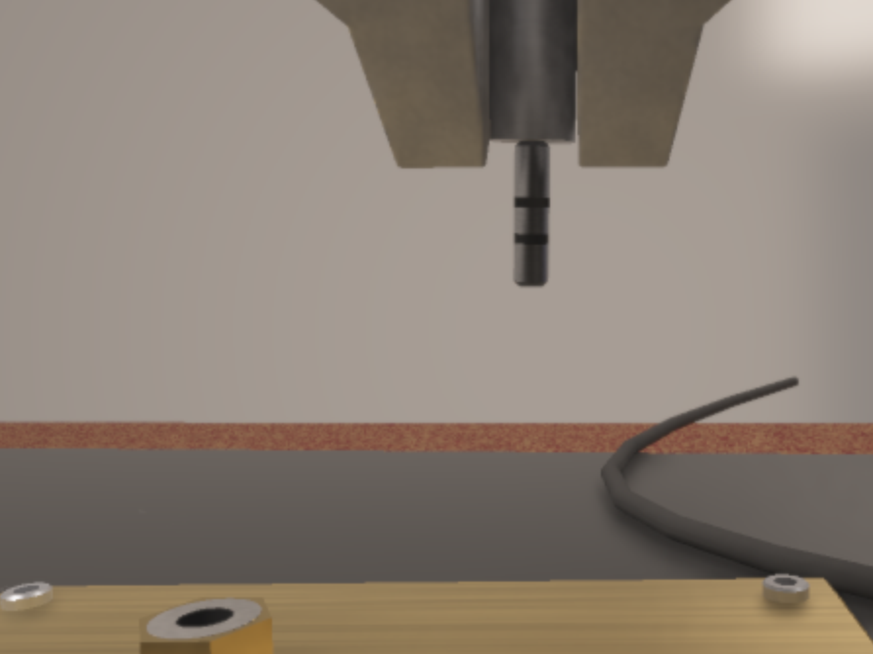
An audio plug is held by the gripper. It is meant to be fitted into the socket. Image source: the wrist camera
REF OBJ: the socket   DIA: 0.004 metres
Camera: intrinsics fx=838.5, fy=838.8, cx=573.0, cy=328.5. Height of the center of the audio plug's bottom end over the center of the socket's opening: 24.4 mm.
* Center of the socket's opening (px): x=205, y=618
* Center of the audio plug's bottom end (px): x=530, y=285
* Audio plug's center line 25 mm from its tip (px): x=533, y=22
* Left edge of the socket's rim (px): x=176, y=620
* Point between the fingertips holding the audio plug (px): x=535, y=124
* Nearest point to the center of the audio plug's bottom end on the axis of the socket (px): x=191, y=289
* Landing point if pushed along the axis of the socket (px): x=537, y=529
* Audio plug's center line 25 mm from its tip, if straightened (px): x=523, y=30
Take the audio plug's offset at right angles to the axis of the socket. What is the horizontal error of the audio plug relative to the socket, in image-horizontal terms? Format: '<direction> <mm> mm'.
right 28 mm
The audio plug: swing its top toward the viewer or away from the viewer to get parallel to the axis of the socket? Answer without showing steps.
Away
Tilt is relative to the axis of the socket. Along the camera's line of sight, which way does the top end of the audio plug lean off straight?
Toward the camera
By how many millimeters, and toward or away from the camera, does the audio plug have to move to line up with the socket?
16 mm toward the camera.
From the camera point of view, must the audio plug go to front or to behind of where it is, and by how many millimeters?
To front, 16 mm
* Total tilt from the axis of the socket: 8°
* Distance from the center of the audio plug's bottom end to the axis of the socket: 32 mm
